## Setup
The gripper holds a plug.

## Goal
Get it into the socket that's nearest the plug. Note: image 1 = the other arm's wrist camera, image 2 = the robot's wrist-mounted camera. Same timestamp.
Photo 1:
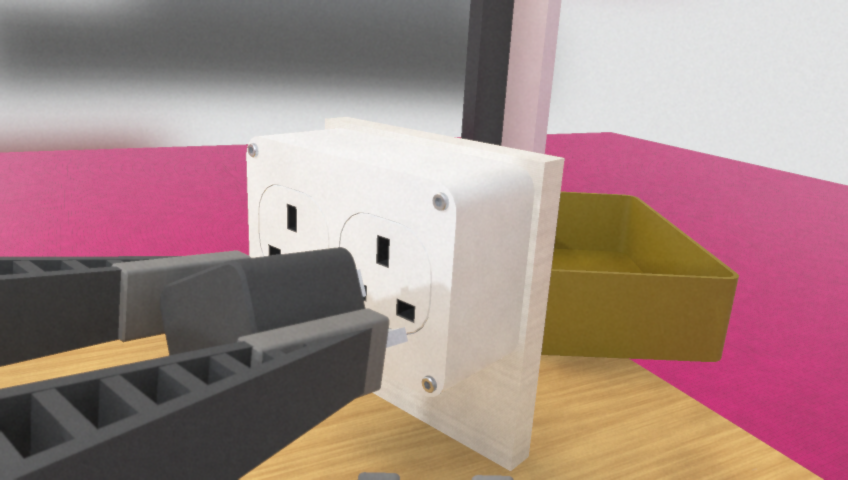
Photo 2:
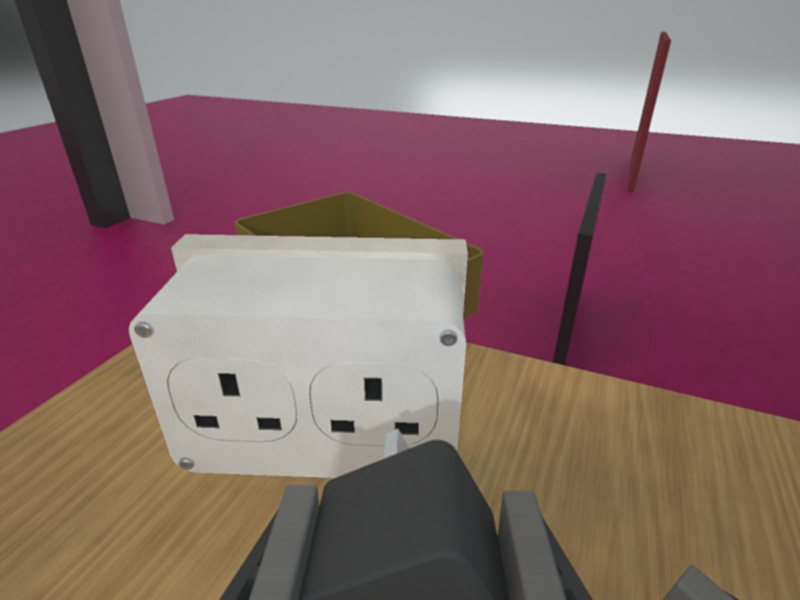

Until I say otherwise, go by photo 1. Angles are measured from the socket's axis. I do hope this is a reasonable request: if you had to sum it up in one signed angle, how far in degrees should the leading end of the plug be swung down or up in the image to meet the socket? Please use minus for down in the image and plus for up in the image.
+6°

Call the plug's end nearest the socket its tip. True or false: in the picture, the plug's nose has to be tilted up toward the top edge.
True

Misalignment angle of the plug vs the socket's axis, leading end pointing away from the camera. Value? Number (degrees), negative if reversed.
+5

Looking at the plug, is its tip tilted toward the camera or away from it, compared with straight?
away

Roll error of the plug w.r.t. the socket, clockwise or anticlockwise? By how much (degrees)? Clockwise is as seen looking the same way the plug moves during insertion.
28° anticlockwise

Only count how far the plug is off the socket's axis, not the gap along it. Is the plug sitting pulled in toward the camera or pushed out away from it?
Pulled in toward the camera, 9 mm.

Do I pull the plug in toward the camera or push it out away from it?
Push it out away from the camera, 9 mm.
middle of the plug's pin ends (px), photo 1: [365, 308]
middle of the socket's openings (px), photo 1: [382, 273]
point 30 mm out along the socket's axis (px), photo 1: [308, 297]
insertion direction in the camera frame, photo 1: [0.67, -0.19, 0.72]
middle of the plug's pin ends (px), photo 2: [409, 458]
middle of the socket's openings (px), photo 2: [373, 406]
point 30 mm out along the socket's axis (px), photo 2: [364, 481]
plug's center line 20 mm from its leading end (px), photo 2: [408, 510]
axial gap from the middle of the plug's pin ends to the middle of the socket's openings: 19 mm
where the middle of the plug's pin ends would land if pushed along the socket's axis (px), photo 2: [411, 413]
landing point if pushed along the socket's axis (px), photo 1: [409, 291]
